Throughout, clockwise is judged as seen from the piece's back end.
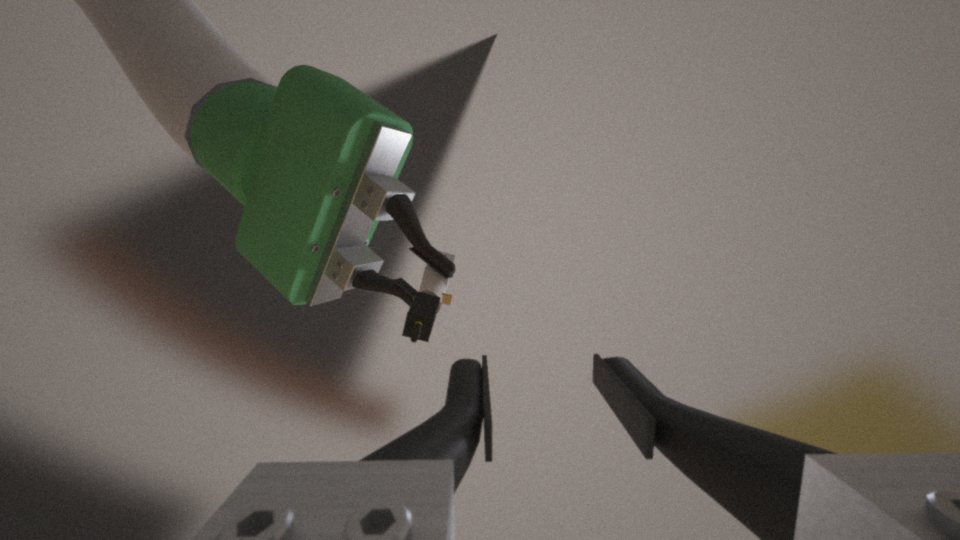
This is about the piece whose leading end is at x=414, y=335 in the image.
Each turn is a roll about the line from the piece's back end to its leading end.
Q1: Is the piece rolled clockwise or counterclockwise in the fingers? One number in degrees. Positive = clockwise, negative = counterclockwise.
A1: 13
